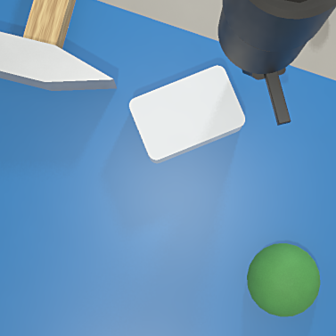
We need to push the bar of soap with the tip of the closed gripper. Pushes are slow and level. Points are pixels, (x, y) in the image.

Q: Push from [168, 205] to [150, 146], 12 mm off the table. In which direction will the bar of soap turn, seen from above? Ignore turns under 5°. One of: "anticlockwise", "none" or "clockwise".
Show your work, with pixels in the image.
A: In the image, it goes mostly up.
The center of mass is at [186, 115].
The push's line passes left of the center of mass.
Pushing up, left of the center of mass, turns it clockwise.
Answer: clockwise
